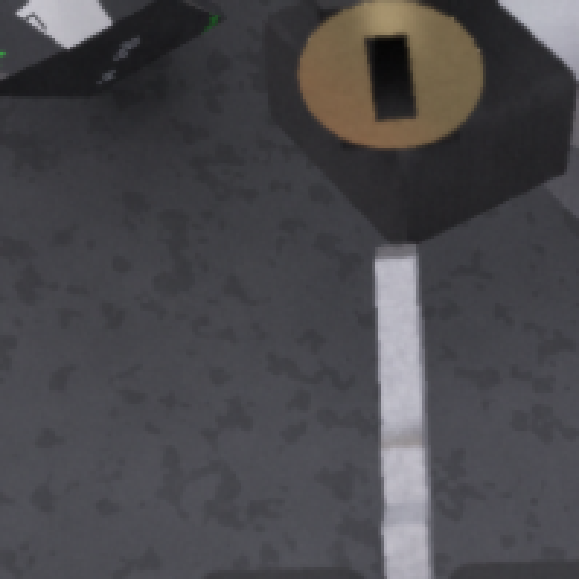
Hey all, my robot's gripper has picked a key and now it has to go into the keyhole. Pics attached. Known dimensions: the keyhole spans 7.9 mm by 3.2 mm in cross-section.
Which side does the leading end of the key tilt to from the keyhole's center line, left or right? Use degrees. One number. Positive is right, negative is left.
0

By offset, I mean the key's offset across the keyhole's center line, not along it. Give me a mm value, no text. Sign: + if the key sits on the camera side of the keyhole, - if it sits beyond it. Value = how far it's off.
-6.8

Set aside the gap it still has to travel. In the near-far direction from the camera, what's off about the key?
It's too far from the camera.
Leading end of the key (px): [398, 256]
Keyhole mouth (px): [391, 78]
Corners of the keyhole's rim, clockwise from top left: [363, 36], [407, 32], [418, 118], [376, 121]
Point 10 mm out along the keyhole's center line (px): [395, 183]
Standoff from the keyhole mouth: 0.0105 m
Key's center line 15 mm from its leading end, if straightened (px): [404, 423]
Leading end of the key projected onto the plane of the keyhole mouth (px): [393, 148]
